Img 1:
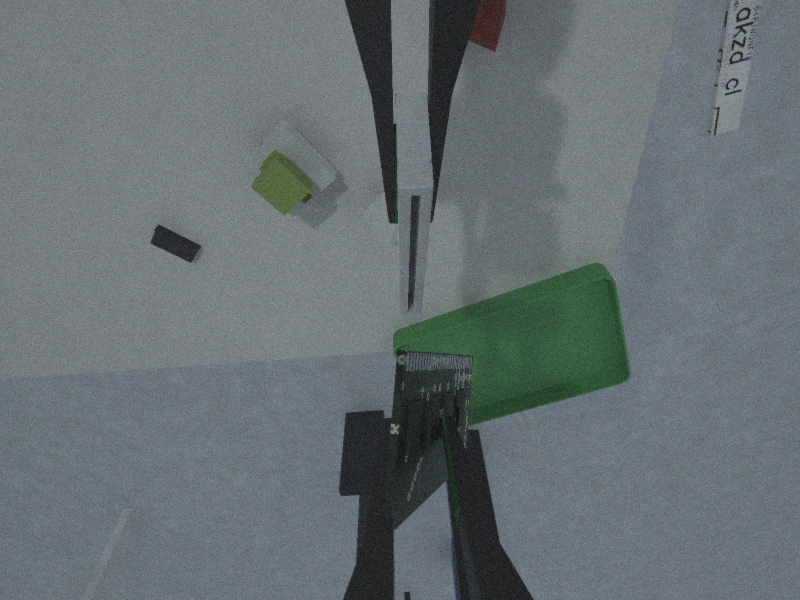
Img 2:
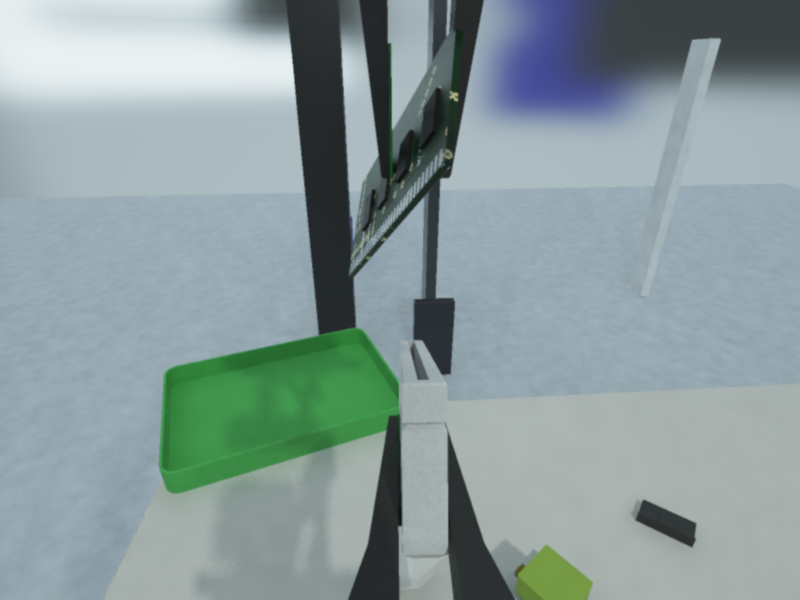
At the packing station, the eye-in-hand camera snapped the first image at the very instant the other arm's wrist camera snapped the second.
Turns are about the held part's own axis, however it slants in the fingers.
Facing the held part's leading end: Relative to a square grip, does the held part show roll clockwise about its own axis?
yes

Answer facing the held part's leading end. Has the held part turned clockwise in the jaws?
yes

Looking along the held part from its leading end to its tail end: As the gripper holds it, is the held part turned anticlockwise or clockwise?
clockwise

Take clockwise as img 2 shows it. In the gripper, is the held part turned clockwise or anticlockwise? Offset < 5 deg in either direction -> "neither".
clockwise
